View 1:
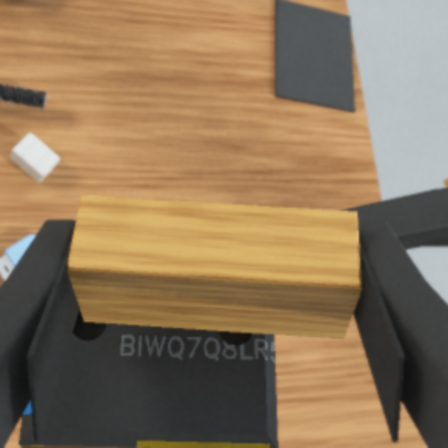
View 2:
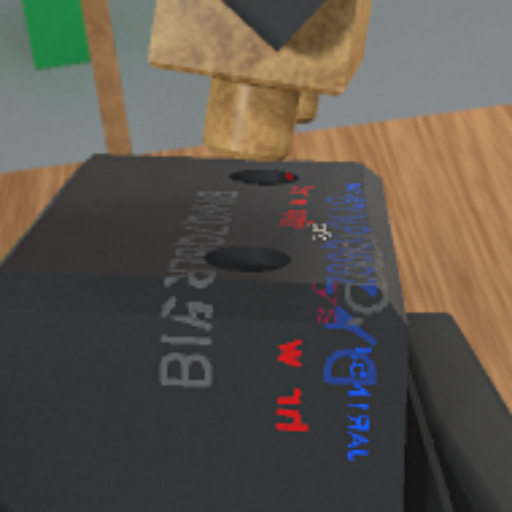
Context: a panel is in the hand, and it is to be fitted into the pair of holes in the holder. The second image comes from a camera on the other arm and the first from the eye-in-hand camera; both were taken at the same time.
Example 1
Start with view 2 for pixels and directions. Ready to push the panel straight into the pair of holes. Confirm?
No. Tilt the panel's rear end 7° to the left and 5° nearer to the camera, pivoting on its leading end. Twist it 4° anticlockwise, as seen from its rear end. Shift the panel 0.6 mm to the left and 9.9 mm further from the camera. Then slide it straight in.

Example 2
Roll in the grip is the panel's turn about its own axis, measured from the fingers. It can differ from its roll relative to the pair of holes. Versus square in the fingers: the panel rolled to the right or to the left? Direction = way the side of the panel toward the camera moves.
Left
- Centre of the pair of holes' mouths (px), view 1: [162, 324]
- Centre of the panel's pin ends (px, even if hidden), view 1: [215, 307]
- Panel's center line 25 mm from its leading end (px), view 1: [215, 248]
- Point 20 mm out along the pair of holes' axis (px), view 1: [165, 296]
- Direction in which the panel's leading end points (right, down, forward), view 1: [0.01, 0.63, 0.78]
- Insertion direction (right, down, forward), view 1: [-0.07, 0.53, 0.85]
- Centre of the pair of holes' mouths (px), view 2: [256, 213]
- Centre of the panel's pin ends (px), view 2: [265, 134]
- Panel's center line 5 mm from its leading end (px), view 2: [273, 77]
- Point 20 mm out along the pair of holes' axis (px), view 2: [260, 4]
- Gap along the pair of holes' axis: 9.7 mm
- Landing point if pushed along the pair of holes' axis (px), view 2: [263, 242]
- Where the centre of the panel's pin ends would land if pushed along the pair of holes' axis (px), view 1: [211, 320]
